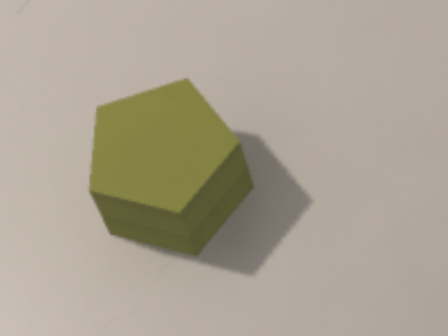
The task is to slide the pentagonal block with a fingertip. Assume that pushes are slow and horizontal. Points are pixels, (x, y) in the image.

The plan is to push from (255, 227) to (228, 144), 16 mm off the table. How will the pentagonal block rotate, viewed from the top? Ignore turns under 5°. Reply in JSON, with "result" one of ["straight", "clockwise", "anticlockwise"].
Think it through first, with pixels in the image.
In the image, it goes mostly up.
The center of mass is at (167, 168).
The push's line passes right of the center of mass.
Pushing up, right of the center of mass, turns it counterclockwise.
Answer: {"result": "anticlockwise"}
